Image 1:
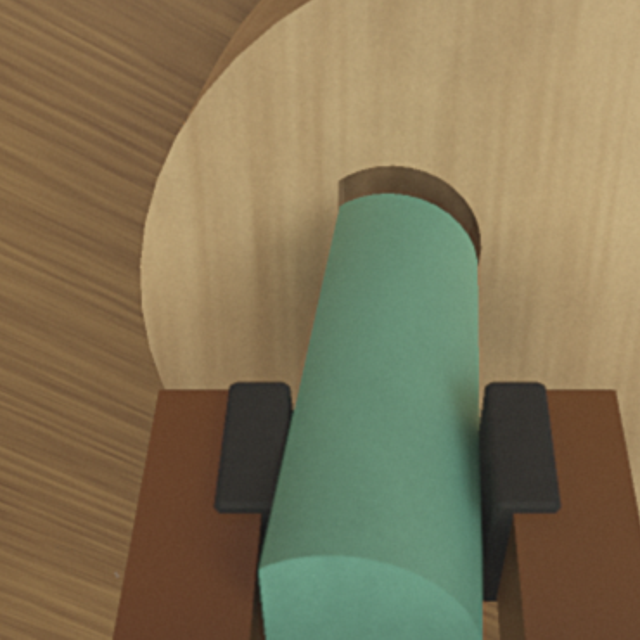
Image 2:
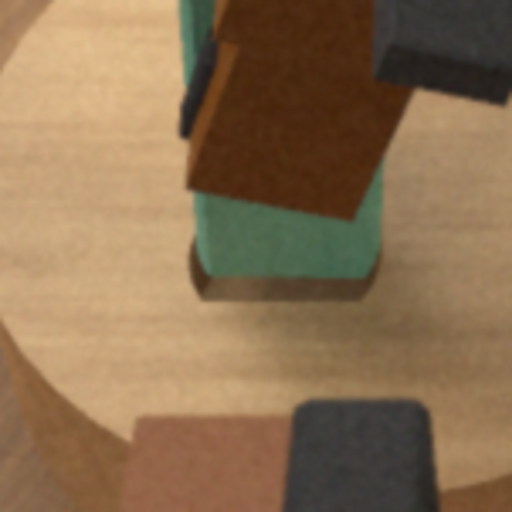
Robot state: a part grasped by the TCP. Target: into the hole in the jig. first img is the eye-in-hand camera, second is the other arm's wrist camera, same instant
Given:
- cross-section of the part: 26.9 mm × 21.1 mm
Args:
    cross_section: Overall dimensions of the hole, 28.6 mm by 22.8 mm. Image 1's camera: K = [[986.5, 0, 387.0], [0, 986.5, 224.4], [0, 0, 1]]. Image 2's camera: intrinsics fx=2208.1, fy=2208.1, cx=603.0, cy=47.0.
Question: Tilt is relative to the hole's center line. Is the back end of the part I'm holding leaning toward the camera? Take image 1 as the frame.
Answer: No.
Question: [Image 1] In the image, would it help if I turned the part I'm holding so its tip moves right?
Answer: No
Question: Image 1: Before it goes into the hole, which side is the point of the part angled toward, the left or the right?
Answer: It's angled toward the right.
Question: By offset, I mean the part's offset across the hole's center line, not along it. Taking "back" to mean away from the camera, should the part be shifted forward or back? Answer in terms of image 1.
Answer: forward
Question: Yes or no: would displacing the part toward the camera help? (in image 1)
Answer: Yes
